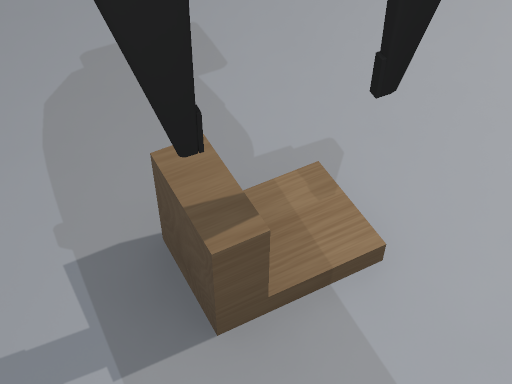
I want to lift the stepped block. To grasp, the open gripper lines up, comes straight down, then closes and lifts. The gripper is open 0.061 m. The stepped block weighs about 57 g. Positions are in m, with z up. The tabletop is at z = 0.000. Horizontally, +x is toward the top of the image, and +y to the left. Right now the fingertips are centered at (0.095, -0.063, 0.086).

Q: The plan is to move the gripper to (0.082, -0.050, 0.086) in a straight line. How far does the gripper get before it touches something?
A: All the way
